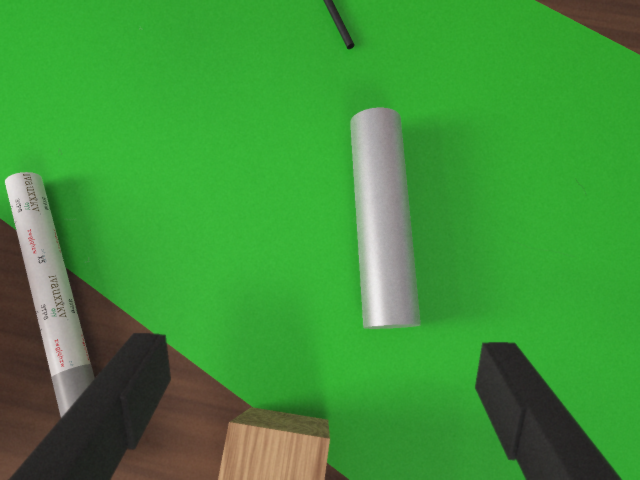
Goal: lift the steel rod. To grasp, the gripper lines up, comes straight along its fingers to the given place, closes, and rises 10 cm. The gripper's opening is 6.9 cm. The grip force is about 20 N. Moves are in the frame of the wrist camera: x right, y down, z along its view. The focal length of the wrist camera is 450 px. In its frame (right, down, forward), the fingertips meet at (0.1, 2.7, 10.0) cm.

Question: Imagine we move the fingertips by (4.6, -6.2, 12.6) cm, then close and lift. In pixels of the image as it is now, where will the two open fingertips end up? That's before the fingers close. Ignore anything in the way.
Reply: (343, 167) and (481, 170)

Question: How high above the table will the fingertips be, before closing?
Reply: 1.0 cm

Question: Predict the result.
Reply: It's held firmly, and lifts cleanly.

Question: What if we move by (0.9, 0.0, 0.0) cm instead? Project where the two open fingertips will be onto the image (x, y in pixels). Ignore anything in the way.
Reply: (210, 357) and (520, 364)

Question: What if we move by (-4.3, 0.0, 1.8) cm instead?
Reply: (28, 339) and (290, 346)

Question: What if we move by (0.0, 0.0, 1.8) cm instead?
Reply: (192, 339) and (453, 345)
